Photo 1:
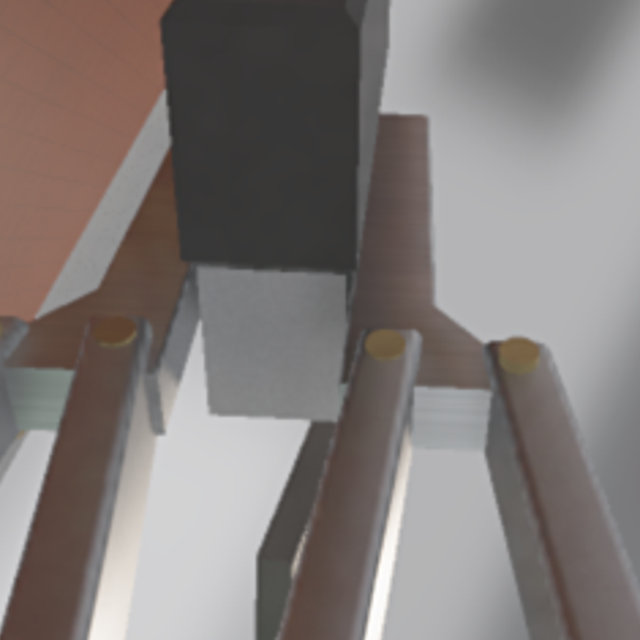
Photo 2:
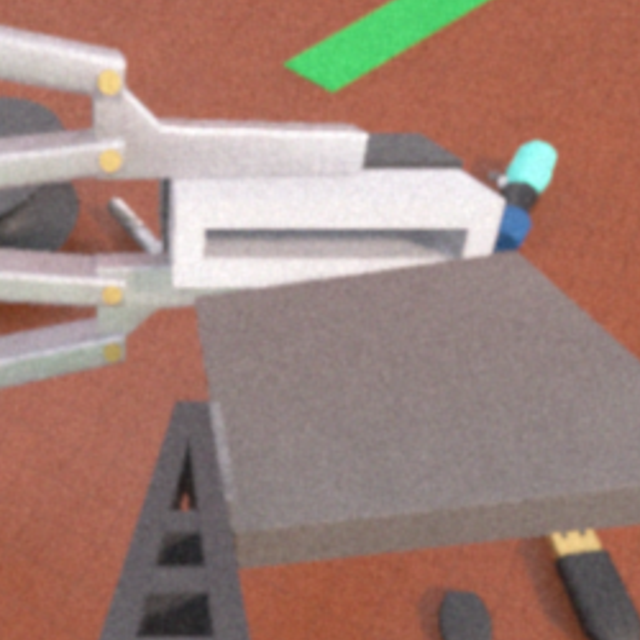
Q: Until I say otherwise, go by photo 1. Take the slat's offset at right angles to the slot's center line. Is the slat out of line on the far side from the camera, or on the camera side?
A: On the camera side, 5.0 mm.
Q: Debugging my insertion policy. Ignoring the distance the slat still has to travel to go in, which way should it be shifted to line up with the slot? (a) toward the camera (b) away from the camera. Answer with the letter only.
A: b
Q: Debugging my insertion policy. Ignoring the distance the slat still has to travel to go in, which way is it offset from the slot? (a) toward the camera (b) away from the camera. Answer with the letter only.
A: a
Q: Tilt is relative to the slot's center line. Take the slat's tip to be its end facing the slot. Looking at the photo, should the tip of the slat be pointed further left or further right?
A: It should be pointed further left.
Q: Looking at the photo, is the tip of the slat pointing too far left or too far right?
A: It's pointing too far right.
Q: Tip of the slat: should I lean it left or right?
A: Left.
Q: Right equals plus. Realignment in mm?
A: -2.2 mm
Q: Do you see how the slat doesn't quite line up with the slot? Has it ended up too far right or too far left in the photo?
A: It's ended up too far right.
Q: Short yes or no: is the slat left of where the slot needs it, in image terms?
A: No
